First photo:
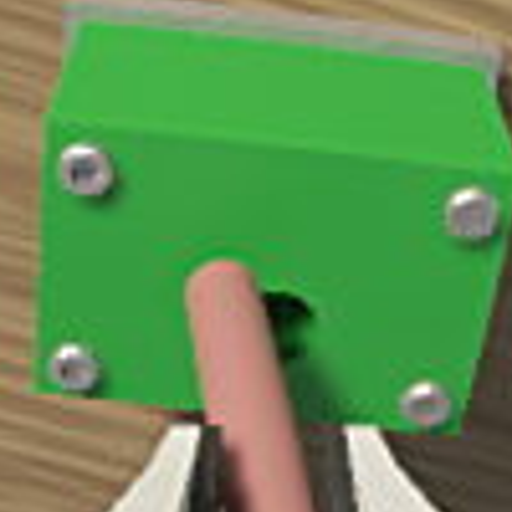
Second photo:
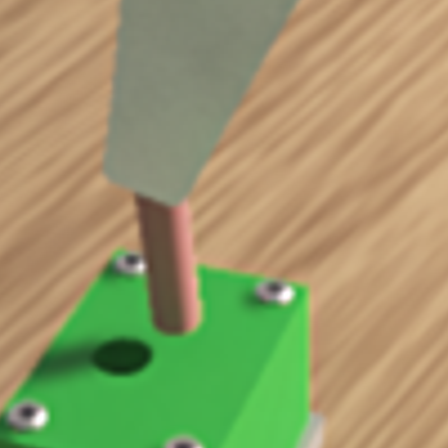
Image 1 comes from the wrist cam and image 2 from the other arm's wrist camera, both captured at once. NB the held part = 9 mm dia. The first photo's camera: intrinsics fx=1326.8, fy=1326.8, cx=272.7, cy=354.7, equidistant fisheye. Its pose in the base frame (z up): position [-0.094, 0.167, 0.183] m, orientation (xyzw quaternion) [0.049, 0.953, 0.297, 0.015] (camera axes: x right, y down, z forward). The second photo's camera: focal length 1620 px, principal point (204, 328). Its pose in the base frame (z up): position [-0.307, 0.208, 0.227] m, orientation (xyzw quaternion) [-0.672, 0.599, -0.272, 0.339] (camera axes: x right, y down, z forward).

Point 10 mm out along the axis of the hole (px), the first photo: (274, 373)
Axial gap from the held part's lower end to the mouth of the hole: 5 mm
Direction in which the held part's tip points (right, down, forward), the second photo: [0.07, 0.68, 0.73]

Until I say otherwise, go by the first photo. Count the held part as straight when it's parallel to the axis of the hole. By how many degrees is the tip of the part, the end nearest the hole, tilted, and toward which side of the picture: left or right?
8° to the left

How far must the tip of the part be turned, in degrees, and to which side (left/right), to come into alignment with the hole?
8 degrees, right
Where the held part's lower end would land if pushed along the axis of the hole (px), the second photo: (176, 340)
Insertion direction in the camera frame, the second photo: [0.04, 0.78, 0.62]
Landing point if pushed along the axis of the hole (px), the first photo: (224, 271)
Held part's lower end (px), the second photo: (175, 318)
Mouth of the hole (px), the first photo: (274, 328)

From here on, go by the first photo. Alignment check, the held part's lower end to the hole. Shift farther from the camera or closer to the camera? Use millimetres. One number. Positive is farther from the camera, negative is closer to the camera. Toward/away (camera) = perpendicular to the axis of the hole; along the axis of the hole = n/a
+8
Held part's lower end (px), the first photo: (222, 293)
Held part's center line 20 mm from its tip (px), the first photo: (243, 388)
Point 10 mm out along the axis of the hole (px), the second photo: (118, 313)

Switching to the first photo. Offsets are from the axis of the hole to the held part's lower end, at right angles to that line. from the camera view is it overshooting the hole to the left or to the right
to the left

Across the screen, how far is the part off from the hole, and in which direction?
7 mm to the left
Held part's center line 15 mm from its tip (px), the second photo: (168, 259)
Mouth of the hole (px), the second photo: (122, 356)
